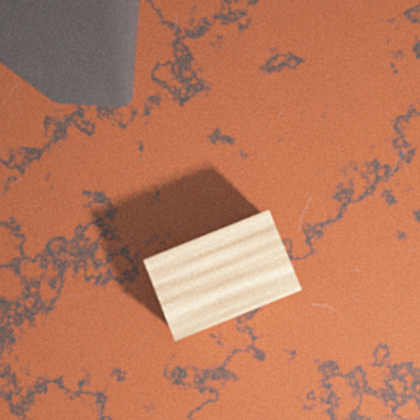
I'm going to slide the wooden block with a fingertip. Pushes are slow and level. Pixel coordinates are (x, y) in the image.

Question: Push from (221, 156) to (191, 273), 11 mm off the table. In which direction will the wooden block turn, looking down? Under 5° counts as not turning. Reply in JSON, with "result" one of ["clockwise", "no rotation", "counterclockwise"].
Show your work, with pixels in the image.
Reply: In the image, it goes mostly down.
The center of mass is at (223, 275).
The push's line passes left of the center of mass.
Pushing down, left of the center of mass, turns it counterclockwise.
Answer: {"result": "counterclockwise"}
